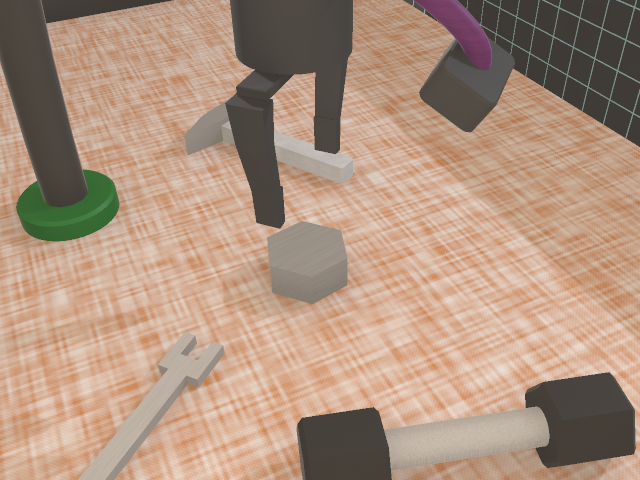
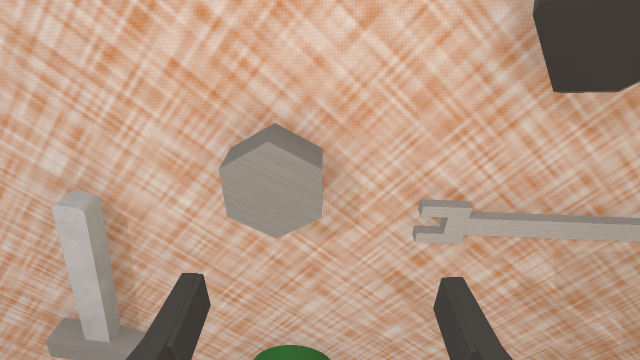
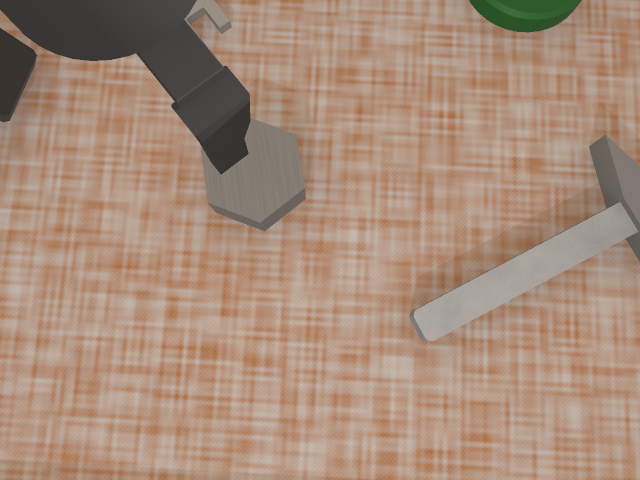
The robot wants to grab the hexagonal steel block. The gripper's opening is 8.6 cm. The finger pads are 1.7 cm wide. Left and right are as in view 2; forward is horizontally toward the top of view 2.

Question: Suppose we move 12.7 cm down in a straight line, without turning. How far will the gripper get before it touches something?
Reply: About 8.7 cm
